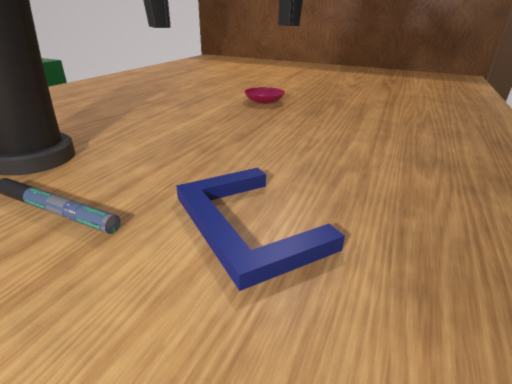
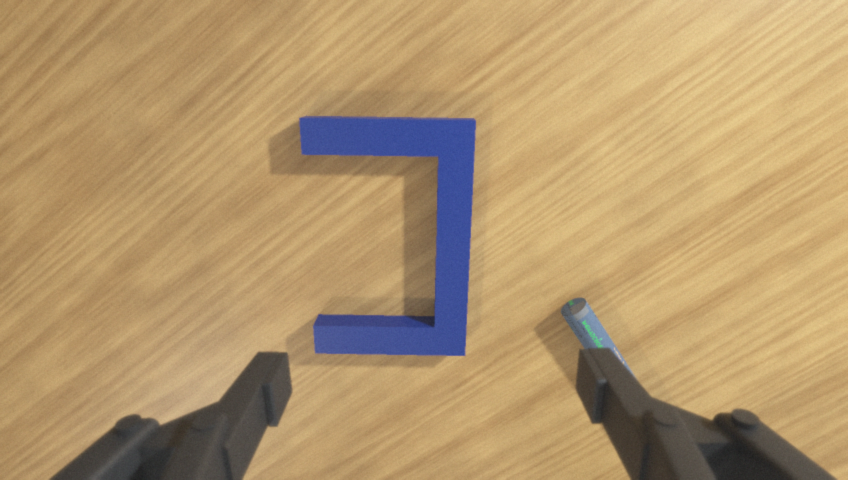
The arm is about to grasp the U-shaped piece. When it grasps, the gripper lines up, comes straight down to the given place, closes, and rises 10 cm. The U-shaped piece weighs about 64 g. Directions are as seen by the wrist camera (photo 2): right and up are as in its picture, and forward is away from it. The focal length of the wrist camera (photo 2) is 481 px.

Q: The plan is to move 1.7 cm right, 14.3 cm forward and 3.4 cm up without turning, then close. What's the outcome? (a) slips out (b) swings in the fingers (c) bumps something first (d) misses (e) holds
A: e

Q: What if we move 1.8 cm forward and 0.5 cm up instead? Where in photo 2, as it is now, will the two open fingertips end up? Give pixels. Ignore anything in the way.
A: (307, 337) and (556, 334)

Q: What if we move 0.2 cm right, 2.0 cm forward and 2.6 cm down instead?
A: (316, 438) and (562, 436)

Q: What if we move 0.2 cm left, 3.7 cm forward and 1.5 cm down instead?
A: (314, 385) and (535, 383)

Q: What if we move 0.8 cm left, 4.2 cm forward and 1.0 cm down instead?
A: (300, 366) and (513, 364)

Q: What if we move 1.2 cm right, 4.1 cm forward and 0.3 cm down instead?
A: (359, 347) and (574, 344)

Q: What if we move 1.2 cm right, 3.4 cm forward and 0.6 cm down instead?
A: (354, 362) and (579, 359)

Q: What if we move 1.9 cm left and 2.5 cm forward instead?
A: (254, 349) and (491, 346)

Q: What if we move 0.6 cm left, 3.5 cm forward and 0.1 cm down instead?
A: (302, 346) and (525, 344)
